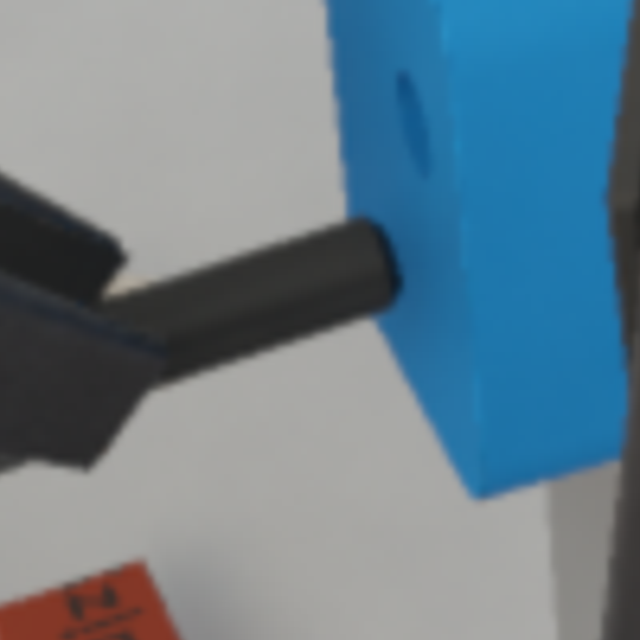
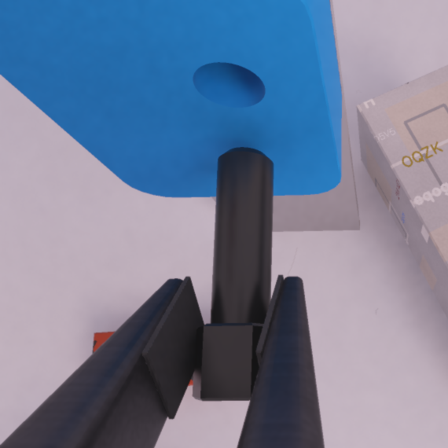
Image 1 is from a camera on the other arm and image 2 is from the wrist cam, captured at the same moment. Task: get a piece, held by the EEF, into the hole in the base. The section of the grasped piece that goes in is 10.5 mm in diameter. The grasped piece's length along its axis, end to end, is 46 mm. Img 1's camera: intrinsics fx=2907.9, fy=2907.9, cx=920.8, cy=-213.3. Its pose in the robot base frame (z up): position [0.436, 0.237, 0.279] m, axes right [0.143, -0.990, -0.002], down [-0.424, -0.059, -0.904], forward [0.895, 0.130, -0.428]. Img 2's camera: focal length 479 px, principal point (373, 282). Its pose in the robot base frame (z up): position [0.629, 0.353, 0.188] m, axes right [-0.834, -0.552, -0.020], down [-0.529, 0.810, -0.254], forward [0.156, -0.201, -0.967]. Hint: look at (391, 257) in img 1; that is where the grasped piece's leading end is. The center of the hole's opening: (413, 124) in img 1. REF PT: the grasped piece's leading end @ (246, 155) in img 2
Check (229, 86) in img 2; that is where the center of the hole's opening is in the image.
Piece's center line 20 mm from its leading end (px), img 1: (201, 320)
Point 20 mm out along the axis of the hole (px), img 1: (217, 172)
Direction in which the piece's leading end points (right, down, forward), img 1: [0.90, -0.26, 0.36]
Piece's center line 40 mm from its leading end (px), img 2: (239, 365)
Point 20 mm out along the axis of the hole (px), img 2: (221, 200)
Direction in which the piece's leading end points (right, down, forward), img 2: [-0.02, -0.98, 0.18]
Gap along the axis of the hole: 3.2 mm
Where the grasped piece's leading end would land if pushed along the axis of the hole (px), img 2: (247, 140)
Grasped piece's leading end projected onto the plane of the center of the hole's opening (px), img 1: (421, 249)
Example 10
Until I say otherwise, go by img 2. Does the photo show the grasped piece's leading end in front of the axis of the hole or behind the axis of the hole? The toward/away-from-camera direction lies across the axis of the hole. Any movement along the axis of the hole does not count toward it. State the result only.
Behind
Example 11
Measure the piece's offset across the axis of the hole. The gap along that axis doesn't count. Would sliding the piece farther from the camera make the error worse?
Yes
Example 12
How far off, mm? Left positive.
-3.6 mm
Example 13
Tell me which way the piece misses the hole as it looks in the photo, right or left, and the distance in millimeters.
Right, 3.6 millimeters
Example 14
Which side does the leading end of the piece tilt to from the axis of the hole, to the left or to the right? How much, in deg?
Left, 1.4°
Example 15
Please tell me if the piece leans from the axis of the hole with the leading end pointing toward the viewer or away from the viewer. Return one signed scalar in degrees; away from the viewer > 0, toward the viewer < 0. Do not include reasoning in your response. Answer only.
-4.3
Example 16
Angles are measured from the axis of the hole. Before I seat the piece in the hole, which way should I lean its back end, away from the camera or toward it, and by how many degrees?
Toward the camera, by 4.3 degrees.
